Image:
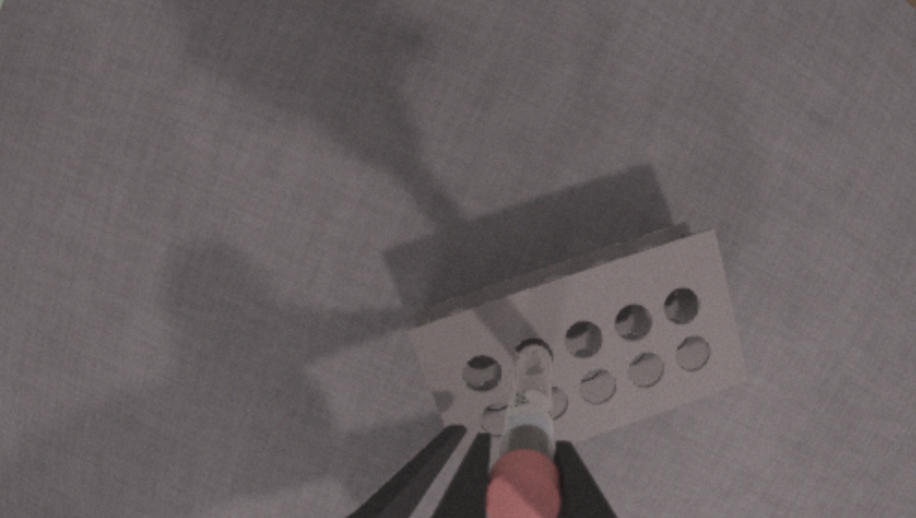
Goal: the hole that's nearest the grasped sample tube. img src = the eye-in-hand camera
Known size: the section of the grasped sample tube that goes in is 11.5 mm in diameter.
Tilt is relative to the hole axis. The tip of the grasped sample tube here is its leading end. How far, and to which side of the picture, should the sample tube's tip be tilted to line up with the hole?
6° to the left
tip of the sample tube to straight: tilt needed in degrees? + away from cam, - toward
-5°
